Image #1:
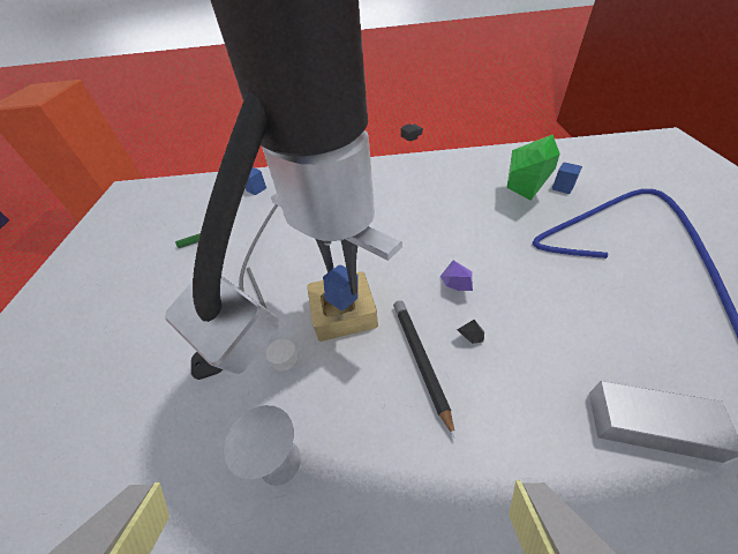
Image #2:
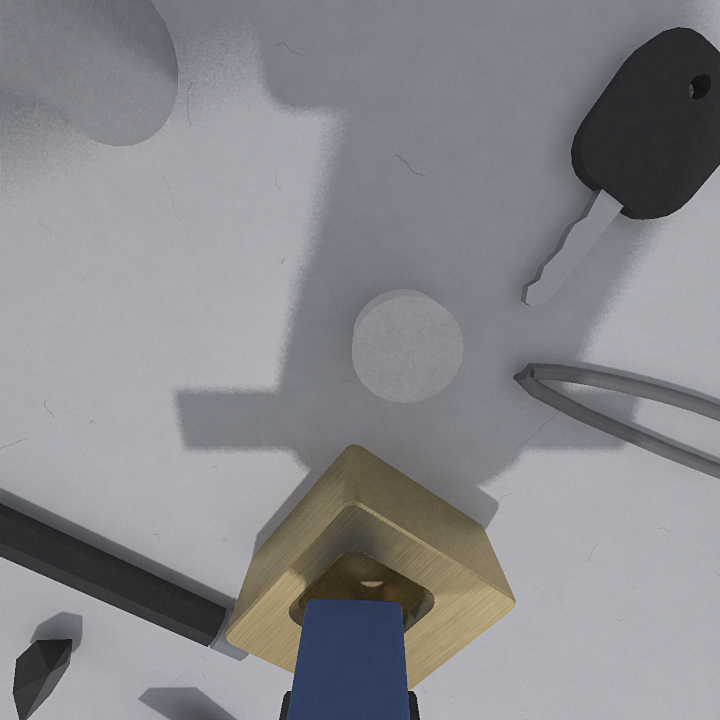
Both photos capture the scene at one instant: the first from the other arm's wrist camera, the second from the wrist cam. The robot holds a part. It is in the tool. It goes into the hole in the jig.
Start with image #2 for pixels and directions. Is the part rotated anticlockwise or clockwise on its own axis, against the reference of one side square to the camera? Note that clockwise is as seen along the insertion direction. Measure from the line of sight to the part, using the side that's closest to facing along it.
Anticlockwise
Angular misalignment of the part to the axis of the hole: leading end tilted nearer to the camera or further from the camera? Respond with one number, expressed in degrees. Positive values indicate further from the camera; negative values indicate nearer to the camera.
-6
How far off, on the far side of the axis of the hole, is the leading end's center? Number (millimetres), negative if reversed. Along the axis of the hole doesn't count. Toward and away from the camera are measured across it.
4.0
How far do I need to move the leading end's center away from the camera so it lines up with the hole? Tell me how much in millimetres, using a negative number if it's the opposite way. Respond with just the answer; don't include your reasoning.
-4.0
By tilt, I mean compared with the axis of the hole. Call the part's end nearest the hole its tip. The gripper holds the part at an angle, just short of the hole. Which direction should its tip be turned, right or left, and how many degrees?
Left, 2 degrees
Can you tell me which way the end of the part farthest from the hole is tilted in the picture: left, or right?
Left
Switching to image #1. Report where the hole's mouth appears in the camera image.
(337, 301)
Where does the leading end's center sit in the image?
(341, 298)
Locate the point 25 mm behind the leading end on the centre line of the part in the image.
(340, 277)
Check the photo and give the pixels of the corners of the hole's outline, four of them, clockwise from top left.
(321, 294), (348, 288), (353, 309), (325, 315)
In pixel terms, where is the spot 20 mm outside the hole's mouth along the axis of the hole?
(334, 286)
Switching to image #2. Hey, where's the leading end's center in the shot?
(354, 626)
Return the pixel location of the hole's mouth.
(361, 607)
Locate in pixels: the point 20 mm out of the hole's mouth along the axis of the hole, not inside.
(361, 718)
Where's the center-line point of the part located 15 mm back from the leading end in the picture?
(350, 712)
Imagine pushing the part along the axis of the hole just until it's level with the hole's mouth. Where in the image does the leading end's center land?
(354, 618)
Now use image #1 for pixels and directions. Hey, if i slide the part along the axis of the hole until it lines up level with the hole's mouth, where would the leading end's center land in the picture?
(341, 299)
